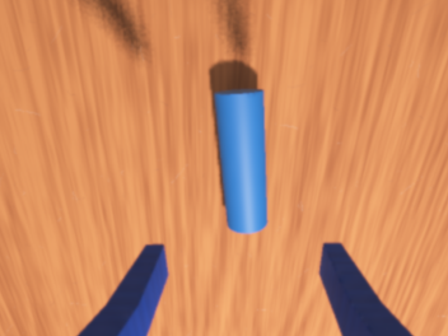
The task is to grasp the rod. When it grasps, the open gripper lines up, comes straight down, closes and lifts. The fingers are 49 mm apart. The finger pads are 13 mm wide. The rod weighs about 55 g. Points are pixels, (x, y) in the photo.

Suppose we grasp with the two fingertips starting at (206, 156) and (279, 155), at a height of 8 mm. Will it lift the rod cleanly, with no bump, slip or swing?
Yes.
